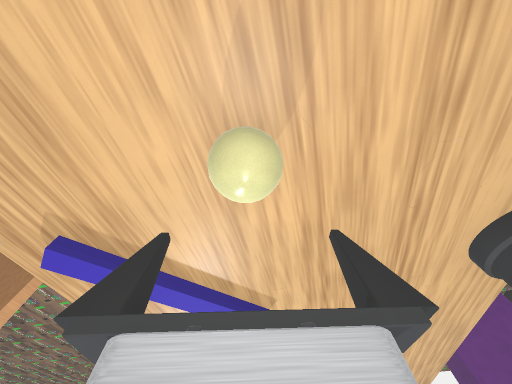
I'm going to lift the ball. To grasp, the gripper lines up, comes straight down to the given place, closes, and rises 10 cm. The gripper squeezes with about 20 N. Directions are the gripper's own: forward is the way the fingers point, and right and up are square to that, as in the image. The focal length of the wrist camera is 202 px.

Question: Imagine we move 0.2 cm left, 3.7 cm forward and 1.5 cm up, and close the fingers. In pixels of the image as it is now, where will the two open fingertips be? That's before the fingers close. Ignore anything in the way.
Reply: [179, 176] and [311, 174]

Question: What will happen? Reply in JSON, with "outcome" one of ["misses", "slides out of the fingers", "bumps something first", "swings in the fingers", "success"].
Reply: {"outcome": "success"}
